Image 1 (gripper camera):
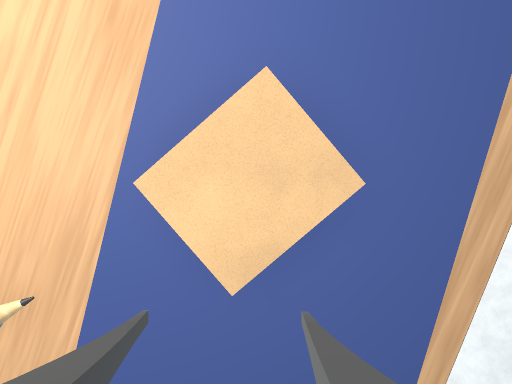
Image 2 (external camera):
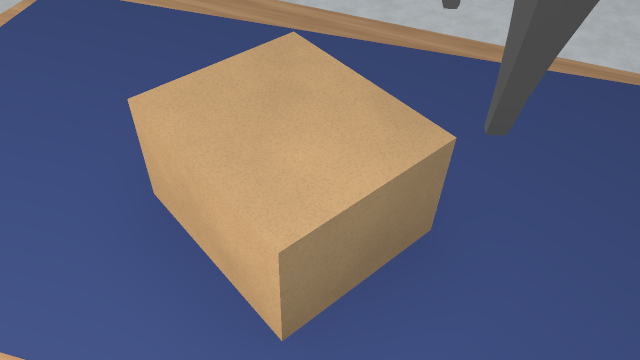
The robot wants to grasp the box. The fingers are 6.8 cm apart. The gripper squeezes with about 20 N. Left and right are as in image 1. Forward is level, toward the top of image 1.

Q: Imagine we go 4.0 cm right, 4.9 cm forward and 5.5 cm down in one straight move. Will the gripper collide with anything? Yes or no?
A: Yes
